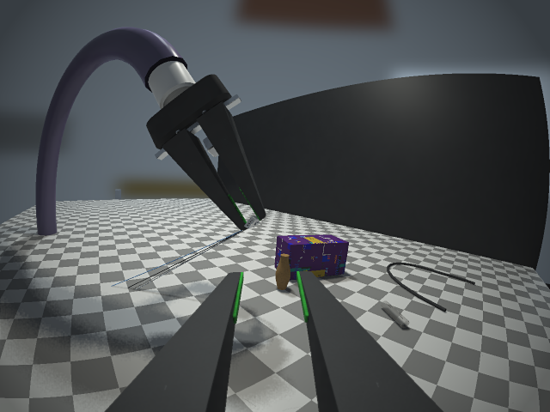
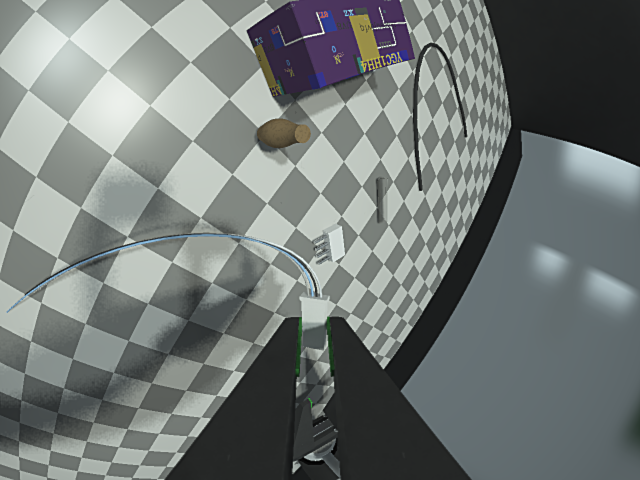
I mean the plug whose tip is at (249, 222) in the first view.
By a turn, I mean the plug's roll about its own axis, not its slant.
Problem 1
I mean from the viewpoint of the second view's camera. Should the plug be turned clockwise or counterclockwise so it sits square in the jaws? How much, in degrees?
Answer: Counterclockwise, 17.9°
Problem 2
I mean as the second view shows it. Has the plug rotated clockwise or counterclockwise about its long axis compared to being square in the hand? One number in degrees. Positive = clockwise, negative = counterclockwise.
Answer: 17.9
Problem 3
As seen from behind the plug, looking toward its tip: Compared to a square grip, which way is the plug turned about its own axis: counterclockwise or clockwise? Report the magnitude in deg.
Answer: Clockwise, 17.9°
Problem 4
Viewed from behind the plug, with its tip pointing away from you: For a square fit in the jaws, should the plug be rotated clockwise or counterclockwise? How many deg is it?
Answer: Counterclockwise, 17.9°
